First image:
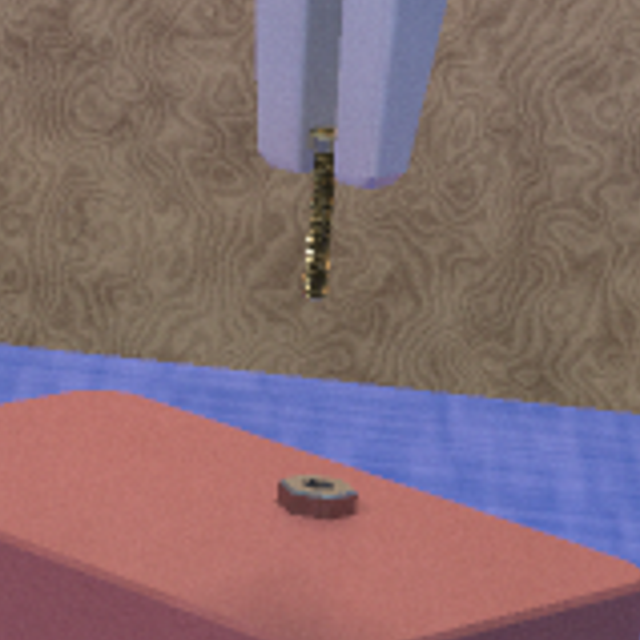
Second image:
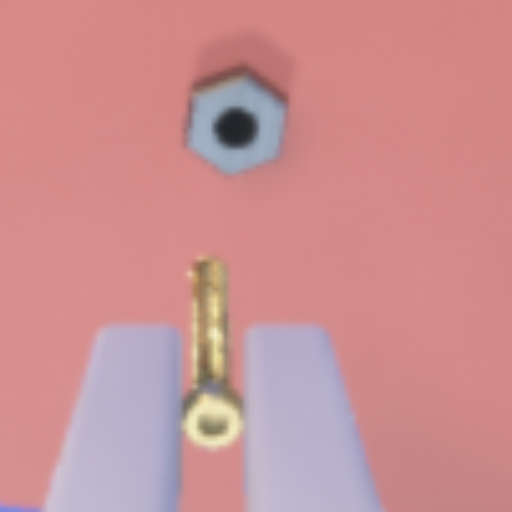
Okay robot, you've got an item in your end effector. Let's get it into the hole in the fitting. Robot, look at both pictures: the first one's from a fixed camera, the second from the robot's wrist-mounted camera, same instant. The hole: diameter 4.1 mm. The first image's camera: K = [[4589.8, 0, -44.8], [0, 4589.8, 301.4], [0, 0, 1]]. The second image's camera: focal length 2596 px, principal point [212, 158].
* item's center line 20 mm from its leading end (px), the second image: [212, 413]
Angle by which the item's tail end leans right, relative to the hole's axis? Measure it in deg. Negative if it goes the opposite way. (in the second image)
1
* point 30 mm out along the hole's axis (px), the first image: [345, 252]
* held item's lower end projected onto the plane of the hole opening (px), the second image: [209, 149]
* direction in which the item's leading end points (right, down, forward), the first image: [-0.05, 0.95, 0.32]
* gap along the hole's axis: 24.2 mm
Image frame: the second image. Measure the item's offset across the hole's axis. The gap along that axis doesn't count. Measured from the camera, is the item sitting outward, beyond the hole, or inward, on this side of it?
Outward
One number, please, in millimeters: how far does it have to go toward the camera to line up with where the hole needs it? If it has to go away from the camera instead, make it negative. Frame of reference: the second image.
+2.0 mm
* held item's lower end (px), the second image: [209, 270]
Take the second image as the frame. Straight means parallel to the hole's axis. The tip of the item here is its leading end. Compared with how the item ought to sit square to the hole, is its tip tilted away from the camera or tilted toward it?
Toward it
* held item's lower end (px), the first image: [315, 296]
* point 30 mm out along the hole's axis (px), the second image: [239, 280]
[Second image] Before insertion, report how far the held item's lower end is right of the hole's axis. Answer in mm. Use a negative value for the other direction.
-2.4
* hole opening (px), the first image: [318, 484]
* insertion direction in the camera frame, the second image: [0.00, -0.41, 0.91]
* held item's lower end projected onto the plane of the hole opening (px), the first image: [294, 483]
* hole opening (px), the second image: [236, 128]
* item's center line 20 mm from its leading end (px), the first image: [326, 142]
